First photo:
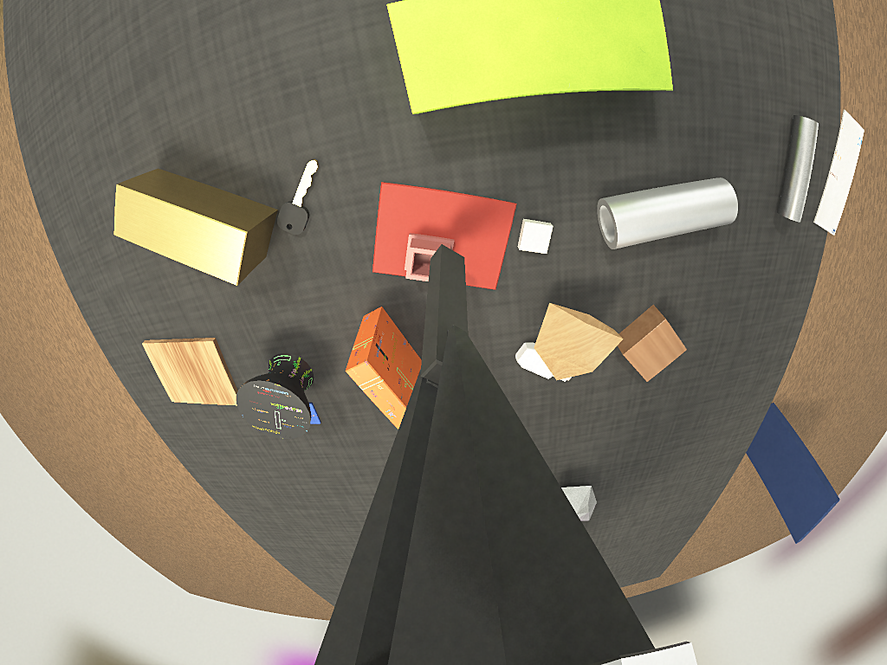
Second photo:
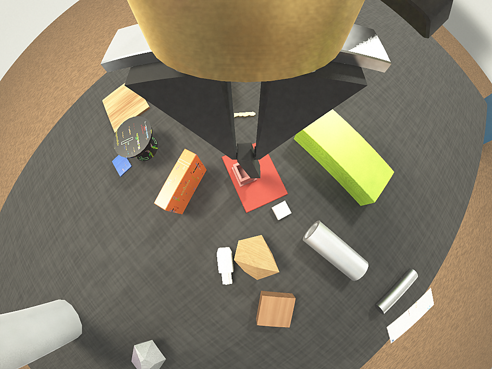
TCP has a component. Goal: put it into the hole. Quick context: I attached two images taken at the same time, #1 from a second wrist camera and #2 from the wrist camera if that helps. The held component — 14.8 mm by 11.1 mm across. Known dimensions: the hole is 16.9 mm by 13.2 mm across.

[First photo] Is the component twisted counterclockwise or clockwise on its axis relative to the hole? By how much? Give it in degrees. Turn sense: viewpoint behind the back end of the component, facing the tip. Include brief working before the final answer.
Across its tip, its midline runs from [437, 251] to [457, 262]
Matched to the hole, that would run from [435, 255] to [459, 258]
So it's rolled about 24° clockwise
Final answer: Clockwise, 24 degrees

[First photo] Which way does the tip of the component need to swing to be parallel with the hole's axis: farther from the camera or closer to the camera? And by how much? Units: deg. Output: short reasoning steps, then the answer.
If it were straight, the component would be seen about 22° from end-on
It's seen about 31° from end-on
Its back end leans 31 - 22 = 9° farther from the camera, so its tip points closer to the camera
Final answer: Farther, 9 degrees

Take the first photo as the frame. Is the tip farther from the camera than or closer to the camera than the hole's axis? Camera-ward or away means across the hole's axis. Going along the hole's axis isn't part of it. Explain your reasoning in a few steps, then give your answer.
The first photo: tip at [447, 257], hole at [427, 265]
The second photo: tip at [255, 172], hole at [244, 170]
Let g be the gap along the axis, d the offset away from the first photo's camera, and s the offset to the right in the first photo
s ≈ 10.8 mm
In the first photo it looks -5.8 mm out along the axis: 0.39 g + 0.92 d - 0.06 s = -5.8
In the second photo it looks -2.8 mm out along the axis: 0.27 g - 0.47 d - 0.84 s = -2.8
Solving: g = 7.8 mm, d = -8.9 mm
Final answer: Closer

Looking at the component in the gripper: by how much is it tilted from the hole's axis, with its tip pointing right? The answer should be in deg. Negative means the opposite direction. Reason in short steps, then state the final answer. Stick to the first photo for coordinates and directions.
Tip at [447, 257]
50 mm back along its center line: [446, 316]
If it were straight, that would be at [448, 300]
The difference has a component of 1.4 px left
At about 2.31 px/mm, that's 1.4 / 2.31 = 0.6 mm
Its back end leans asin(0.6 / 50) = 1° that way, so its tip points right
Final answer: 1

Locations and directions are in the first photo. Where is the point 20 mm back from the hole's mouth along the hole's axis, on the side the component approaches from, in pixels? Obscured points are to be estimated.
[426, 280]

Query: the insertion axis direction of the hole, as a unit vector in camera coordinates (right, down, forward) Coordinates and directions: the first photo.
[0.00, -0.55, 0.84]

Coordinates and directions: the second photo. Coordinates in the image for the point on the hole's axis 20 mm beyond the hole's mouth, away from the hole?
[244, 165]

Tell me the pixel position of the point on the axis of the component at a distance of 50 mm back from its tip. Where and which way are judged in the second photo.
[250, 162]

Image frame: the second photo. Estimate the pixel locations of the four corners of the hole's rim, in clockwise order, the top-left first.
[236, 166], [246, 161], [252, 174], [242, 178]

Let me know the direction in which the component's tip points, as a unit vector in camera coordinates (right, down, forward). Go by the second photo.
[0.15, 0.13, 0.98]

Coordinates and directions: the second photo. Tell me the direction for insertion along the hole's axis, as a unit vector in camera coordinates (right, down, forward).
[0.00, 0.20, 0.98]

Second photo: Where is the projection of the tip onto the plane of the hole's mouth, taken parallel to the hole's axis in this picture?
[255, 173]

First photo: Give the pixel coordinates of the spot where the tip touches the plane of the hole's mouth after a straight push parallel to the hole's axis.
[447, 252]

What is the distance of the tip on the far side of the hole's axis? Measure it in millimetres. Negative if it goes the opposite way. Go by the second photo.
-3.7

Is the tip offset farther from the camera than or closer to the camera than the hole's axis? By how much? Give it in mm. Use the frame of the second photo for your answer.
Closer, 3.7 mm
